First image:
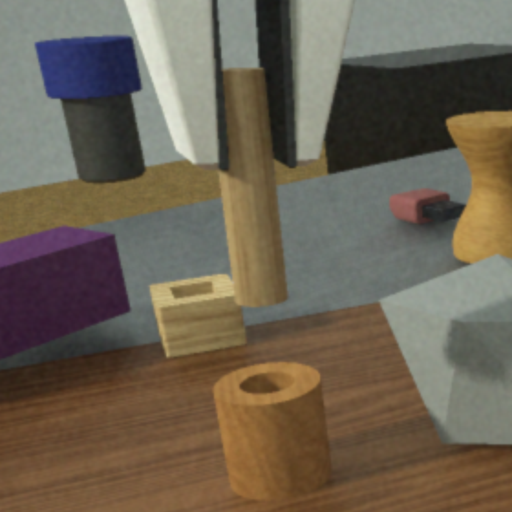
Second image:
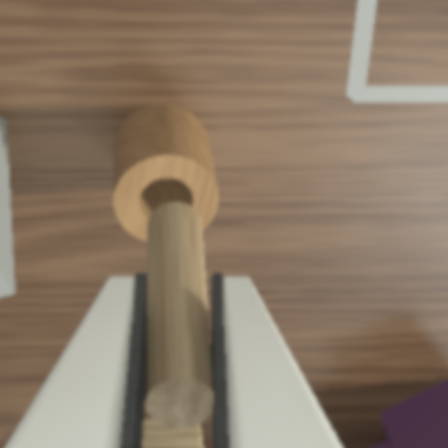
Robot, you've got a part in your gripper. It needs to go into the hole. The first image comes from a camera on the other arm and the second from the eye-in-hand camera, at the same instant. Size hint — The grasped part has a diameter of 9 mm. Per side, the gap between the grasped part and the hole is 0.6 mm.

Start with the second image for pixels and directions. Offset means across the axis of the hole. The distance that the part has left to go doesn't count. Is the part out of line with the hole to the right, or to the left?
right
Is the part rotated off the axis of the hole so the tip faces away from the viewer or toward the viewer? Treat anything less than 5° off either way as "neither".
neither
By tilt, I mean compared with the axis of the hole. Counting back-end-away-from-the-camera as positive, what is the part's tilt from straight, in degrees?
2 degrees
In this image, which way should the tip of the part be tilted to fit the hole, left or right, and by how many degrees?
Left, 3 degrees
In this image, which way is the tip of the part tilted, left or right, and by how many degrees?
Right, 3 degrees
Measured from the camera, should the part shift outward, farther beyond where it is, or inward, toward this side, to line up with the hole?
Outward
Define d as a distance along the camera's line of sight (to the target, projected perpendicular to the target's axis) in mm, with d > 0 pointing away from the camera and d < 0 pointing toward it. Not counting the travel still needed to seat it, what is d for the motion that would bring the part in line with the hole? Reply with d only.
7.9
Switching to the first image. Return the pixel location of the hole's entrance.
(267,382)
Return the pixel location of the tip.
(261,299)
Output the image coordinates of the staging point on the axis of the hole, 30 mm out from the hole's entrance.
(242,226)
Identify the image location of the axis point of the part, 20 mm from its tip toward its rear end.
(248,182)
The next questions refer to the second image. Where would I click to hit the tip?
(174,224)
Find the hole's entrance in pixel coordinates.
(166,200)
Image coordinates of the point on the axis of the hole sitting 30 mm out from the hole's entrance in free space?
(176,307)
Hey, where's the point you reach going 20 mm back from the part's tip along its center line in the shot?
(177,308)
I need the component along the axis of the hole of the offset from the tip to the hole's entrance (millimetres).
18.9
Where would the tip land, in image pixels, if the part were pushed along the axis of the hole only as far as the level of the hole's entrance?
(168,164)
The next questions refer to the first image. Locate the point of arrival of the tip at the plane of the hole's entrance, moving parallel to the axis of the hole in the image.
(276,398)
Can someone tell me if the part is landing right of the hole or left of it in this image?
It's landing right of it.
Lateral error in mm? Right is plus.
1.3 mm
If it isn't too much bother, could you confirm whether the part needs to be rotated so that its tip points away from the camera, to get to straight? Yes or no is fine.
Yes
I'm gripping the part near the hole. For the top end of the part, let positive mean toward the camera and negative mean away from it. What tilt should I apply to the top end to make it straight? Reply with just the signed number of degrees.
3
